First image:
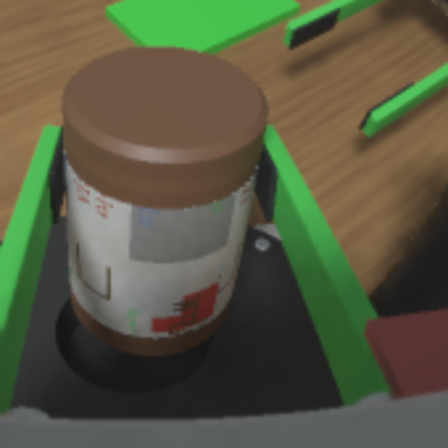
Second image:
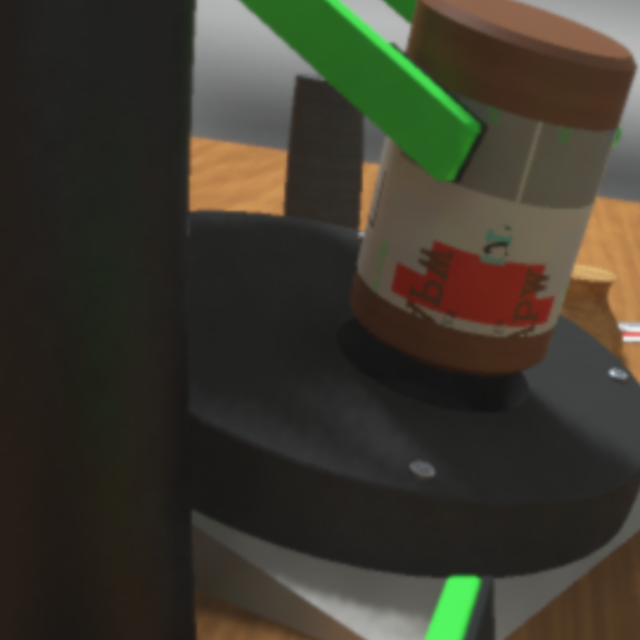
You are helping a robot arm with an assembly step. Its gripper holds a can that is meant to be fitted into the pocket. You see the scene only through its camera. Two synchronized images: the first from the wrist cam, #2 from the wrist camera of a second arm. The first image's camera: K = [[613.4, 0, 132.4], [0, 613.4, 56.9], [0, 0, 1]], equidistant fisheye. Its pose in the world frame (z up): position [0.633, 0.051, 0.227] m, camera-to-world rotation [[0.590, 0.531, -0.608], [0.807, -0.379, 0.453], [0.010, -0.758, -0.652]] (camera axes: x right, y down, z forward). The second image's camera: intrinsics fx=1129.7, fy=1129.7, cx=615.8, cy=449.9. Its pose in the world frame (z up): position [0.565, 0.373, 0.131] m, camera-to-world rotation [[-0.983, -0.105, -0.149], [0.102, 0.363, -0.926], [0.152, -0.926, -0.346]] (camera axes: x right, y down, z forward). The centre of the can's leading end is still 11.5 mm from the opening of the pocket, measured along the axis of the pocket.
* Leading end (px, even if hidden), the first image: (150, 294)
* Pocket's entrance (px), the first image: (134, 327)
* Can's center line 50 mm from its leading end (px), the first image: (160, 169)
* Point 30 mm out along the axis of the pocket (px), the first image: (133, 263)
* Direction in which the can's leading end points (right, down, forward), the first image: [-0.03, 0.87, 0.49]
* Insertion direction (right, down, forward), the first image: [0.01, 0.89, 0.46]
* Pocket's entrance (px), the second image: (435, 361)
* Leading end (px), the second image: (448, 330)
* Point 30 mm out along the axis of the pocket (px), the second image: (471, 251)
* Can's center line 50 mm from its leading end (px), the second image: (503, 128)
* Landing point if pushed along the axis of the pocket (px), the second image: (434, 372)
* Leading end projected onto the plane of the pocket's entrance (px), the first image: (150, 317)
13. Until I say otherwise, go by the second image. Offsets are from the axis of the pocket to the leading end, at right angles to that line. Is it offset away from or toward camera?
Toward
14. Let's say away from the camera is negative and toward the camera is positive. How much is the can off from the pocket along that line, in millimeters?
+6.4 mm
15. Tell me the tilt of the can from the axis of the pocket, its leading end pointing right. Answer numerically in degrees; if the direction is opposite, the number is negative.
2.7
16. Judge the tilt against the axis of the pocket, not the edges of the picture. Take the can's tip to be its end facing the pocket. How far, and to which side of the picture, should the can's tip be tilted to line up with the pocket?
2.7° to the left
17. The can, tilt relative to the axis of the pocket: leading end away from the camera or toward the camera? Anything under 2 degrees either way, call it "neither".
neither
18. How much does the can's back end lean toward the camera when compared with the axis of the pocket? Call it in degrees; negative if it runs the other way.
1.3
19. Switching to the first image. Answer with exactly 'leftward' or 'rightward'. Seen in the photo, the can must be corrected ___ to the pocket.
leftward
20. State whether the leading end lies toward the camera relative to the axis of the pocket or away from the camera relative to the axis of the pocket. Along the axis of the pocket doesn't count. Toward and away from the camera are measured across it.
Away
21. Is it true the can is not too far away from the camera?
No
